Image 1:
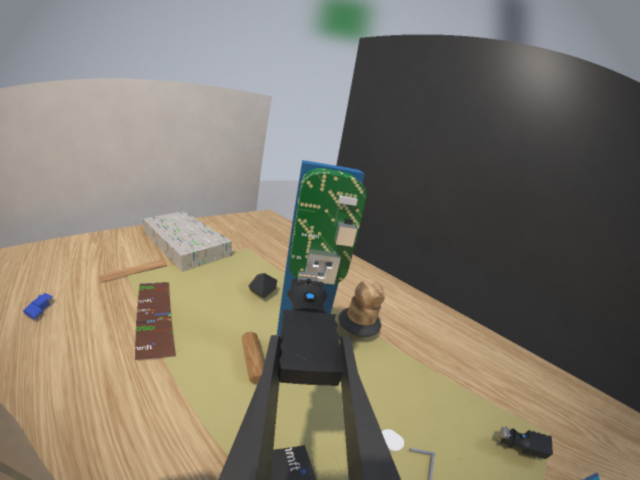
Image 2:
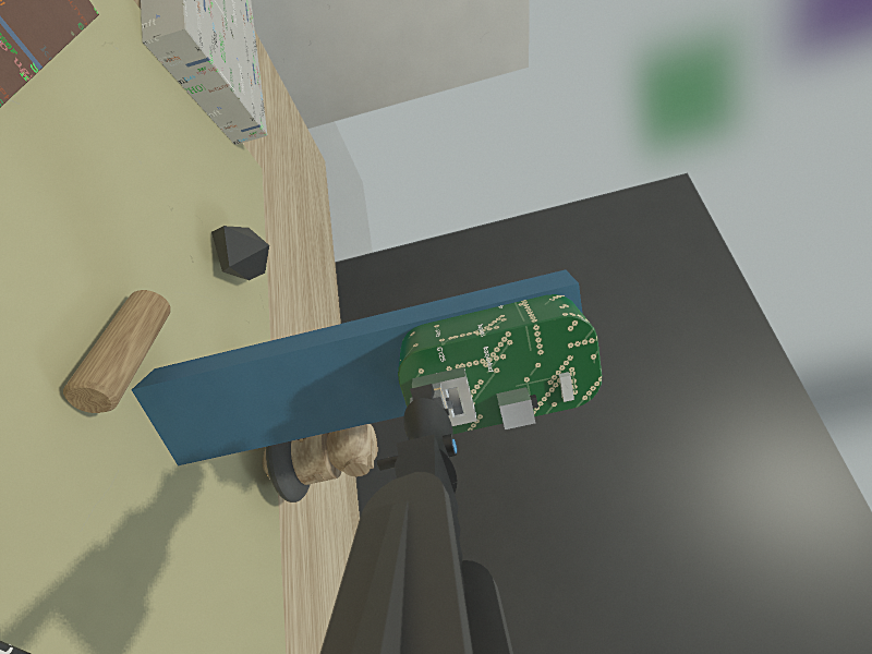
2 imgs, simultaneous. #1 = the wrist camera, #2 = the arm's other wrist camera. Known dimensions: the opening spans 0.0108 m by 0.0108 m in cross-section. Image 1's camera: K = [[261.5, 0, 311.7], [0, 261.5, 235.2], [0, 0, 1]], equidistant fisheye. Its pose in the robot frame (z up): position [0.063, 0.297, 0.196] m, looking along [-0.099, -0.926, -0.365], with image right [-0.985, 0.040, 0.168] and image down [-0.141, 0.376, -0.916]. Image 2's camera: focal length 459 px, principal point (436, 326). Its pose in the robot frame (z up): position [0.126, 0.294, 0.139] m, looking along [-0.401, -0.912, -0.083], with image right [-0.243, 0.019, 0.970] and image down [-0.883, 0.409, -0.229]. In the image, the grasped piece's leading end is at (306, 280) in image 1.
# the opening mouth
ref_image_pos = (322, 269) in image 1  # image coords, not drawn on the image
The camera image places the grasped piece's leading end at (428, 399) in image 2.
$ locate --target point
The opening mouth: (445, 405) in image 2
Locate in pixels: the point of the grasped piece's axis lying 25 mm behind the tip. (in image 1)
(307, 307)
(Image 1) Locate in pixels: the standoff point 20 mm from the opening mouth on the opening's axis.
(325, 288)
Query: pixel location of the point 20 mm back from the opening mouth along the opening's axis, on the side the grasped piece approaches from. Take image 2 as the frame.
(447, 442)
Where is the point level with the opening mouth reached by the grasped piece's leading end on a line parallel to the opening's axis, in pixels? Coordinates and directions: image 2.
(428, 385)
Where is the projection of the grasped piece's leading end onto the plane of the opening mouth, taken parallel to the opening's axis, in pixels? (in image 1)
(306, 273)
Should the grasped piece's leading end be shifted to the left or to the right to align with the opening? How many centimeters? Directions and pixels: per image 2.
0.54 cm right
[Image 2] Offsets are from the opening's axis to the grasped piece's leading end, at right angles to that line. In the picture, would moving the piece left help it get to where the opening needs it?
No
